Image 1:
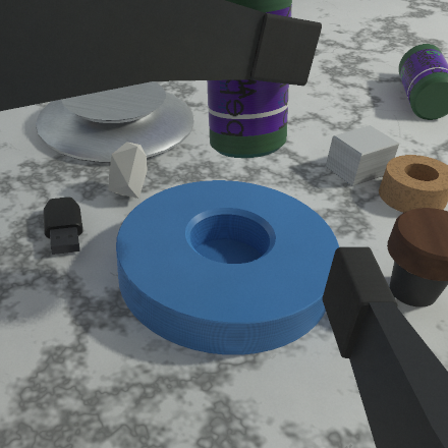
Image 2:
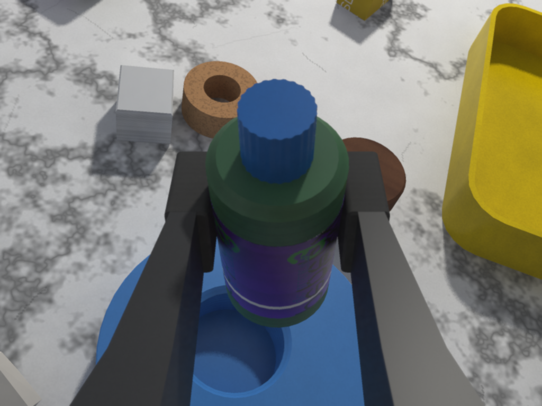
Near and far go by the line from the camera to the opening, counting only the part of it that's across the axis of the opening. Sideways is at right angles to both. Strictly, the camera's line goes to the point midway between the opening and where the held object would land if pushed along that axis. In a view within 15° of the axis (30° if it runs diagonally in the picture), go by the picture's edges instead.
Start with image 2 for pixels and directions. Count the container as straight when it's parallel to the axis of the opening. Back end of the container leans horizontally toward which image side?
Left
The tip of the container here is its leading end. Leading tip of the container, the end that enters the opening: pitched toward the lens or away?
Away
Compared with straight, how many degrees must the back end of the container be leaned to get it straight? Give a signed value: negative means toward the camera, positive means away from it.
+4.8°
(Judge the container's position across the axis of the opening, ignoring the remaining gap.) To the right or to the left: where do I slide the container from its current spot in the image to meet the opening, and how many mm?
To the left, 4.7 mm
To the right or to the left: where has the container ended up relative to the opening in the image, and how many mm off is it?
To the right, 4.7 mm
